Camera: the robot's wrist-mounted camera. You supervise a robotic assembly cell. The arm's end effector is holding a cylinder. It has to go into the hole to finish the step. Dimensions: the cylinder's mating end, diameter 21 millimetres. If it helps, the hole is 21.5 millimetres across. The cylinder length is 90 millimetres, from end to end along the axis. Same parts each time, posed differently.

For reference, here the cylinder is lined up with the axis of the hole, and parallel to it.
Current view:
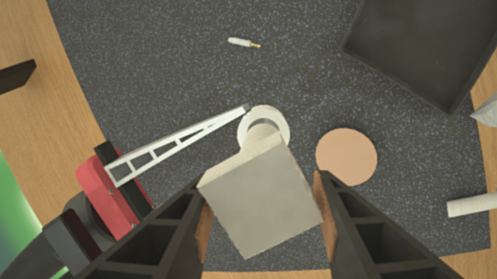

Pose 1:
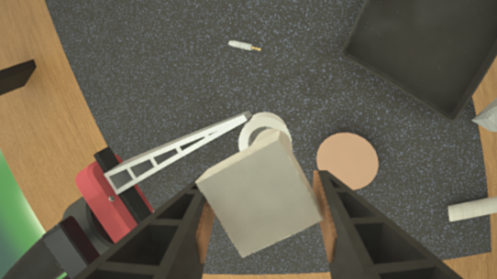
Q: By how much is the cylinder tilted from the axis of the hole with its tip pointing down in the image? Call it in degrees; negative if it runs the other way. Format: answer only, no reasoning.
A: +2.3
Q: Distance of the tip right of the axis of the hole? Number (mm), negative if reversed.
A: +4
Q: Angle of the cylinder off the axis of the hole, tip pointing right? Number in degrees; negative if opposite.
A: +3.8

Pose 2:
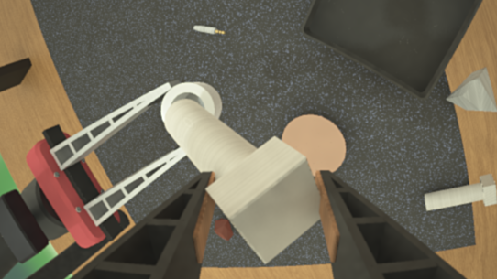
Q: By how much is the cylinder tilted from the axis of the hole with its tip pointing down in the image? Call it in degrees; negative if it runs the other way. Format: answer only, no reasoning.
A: -12.7
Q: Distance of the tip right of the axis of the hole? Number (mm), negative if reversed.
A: +4
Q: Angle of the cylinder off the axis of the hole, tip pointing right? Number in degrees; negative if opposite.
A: -31.8

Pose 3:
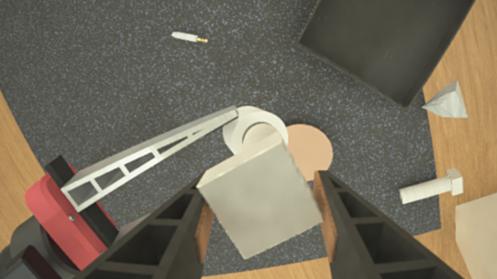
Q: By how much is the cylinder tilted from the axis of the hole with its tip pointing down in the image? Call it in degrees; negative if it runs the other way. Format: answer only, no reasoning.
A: +1.0
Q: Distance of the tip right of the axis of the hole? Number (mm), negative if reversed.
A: 0
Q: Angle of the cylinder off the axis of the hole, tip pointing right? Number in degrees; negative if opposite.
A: +16.2

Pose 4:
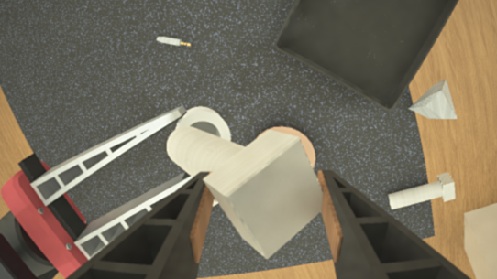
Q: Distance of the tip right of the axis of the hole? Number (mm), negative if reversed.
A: -9
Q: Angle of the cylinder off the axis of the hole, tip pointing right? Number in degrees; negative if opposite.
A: -18.2

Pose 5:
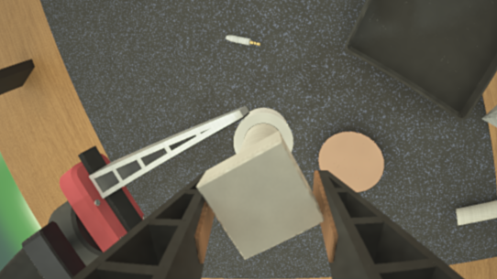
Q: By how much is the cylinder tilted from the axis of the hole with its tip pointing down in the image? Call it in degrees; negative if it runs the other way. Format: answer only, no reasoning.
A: -0.1
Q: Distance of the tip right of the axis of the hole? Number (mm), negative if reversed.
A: 0
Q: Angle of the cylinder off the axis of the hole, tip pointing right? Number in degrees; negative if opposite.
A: 0.0

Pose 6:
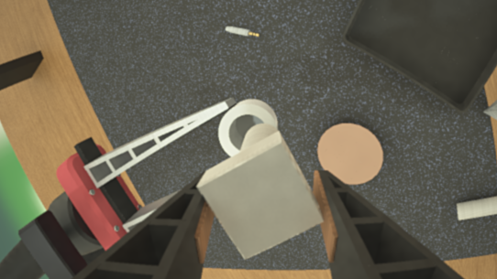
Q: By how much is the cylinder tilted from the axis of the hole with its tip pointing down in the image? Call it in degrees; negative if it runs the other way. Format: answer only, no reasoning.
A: +1.6
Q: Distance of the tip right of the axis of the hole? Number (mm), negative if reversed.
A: +9
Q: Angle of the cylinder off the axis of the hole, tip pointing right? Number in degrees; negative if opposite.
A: -1.9

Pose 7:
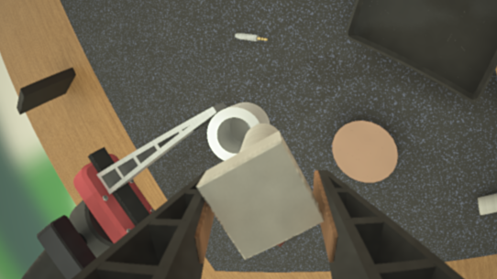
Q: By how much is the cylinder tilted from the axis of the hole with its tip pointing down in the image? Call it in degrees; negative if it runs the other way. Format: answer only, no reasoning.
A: +1.2
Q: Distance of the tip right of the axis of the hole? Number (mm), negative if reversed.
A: +18
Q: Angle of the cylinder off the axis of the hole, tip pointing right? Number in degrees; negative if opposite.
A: -8.1
